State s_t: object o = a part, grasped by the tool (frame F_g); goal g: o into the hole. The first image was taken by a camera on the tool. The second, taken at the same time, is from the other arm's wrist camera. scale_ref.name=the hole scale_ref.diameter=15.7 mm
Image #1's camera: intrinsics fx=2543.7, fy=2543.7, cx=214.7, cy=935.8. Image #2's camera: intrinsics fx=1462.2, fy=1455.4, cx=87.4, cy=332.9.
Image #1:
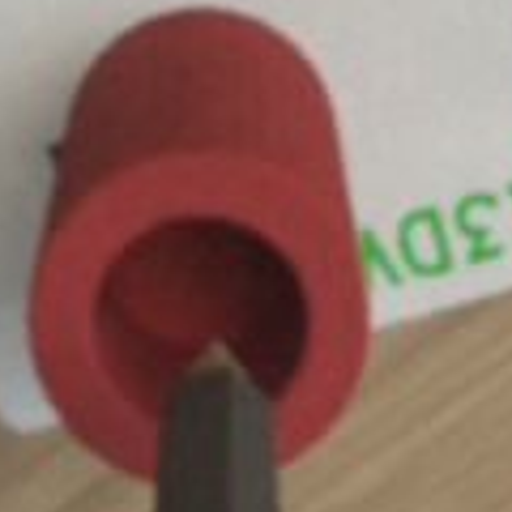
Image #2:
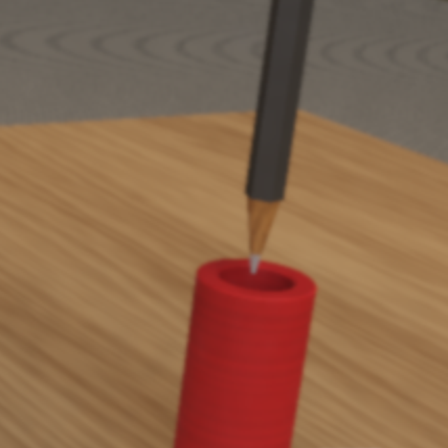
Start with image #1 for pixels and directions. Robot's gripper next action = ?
It's lined up and straight, so slide it straight in.
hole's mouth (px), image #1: (198, 327)
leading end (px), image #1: (215, 347)
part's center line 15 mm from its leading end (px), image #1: (215, 416)
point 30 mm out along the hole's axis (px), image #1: (195, 472)
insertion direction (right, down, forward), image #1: [0.00, -0.50, 0.86]
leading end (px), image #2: (253, 272)
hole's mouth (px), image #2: (256, 277)
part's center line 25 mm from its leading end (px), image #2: (270, 153)
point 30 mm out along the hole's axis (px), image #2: (277, 135)
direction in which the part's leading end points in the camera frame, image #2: [-0.10, 0.93, 0.37]
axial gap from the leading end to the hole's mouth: 1.5 mm
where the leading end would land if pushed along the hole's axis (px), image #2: (252, 278)
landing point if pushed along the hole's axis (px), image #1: (215, 341)
